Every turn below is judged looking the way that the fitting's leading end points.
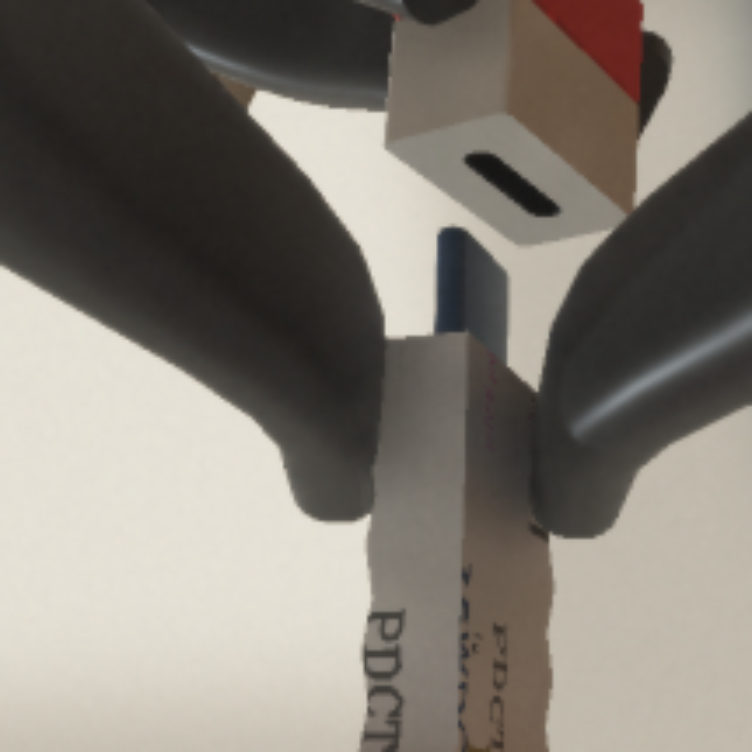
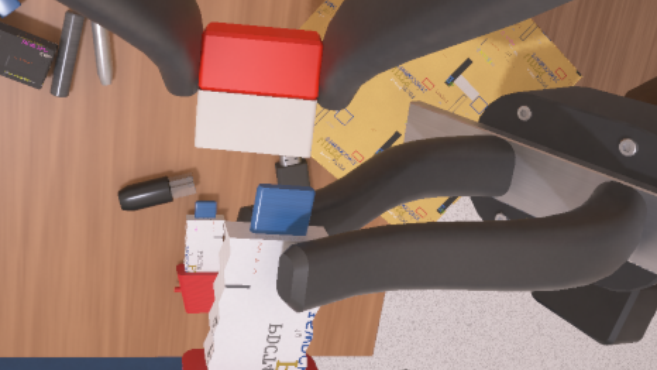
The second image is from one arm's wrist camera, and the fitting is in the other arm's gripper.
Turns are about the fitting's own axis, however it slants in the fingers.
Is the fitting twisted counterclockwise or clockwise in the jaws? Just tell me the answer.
Counterclockwise
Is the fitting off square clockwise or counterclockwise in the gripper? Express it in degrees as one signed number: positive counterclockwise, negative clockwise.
21
